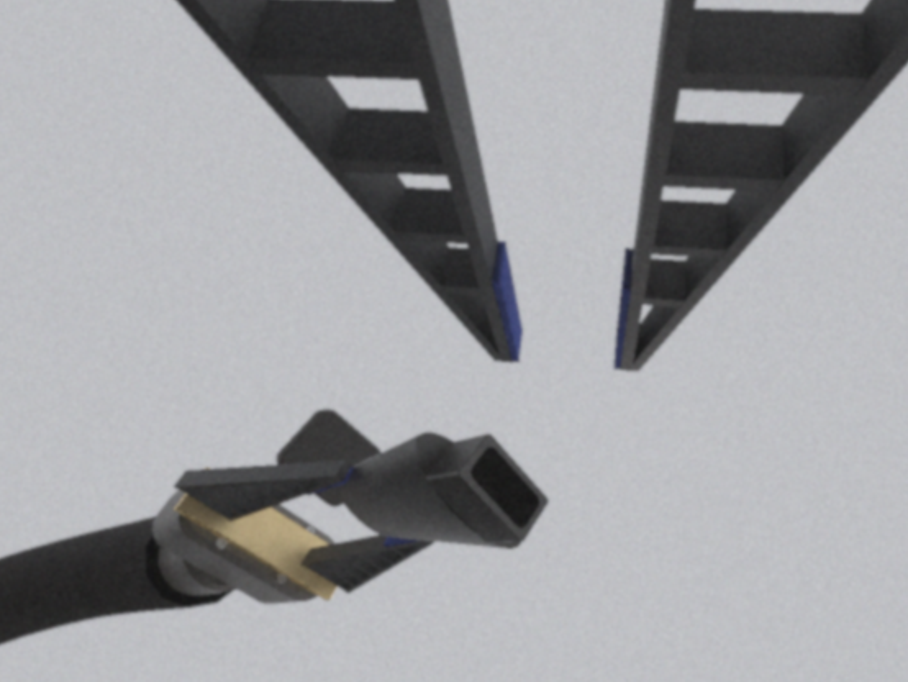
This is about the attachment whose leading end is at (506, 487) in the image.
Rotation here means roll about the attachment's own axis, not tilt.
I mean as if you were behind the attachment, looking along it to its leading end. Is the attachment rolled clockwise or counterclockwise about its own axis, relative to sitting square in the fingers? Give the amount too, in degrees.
9° counterclockwise

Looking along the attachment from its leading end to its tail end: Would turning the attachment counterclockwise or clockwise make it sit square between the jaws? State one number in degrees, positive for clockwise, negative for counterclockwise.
-9
